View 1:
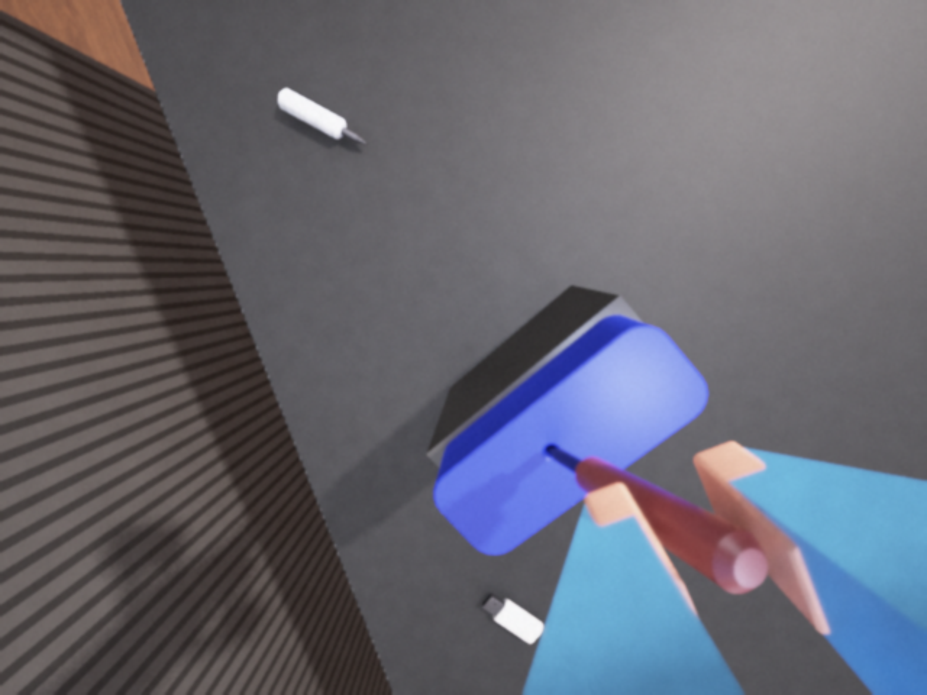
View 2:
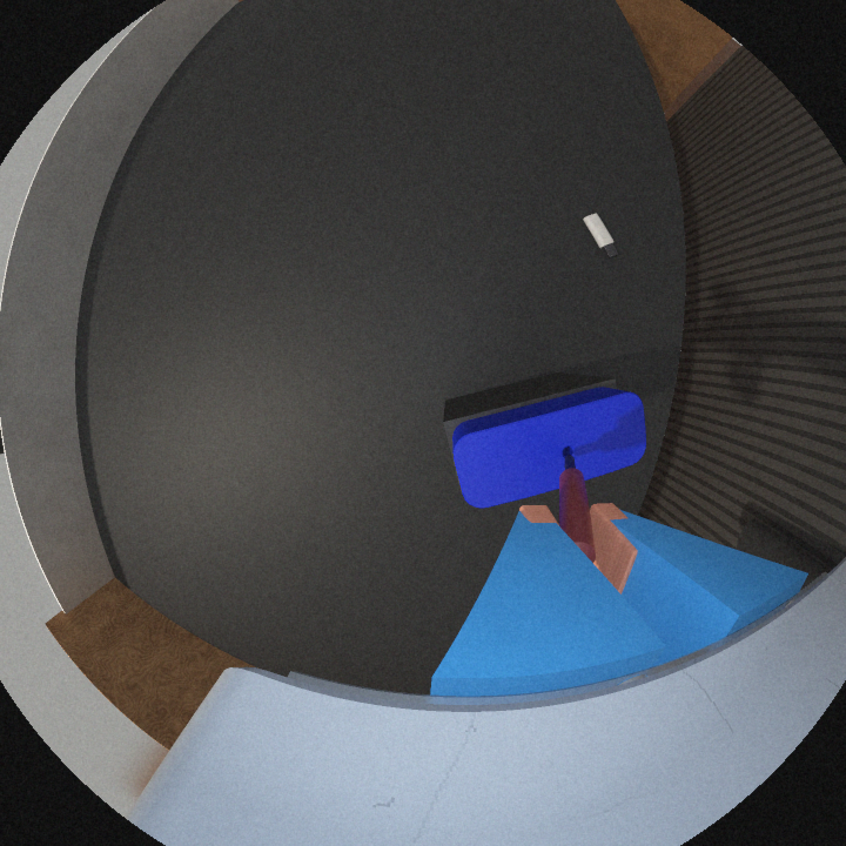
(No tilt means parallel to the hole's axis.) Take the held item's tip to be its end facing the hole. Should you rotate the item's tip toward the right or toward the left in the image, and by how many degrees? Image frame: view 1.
Toward the right, 18°

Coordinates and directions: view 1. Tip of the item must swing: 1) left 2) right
2

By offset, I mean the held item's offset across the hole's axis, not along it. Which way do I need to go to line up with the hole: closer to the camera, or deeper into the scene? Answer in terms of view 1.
Deeper into the scene.

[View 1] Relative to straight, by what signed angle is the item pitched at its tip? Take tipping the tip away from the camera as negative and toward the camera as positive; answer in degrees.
-7°

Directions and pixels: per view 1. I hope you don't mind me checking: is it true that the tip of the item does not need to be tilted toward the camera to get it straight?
No
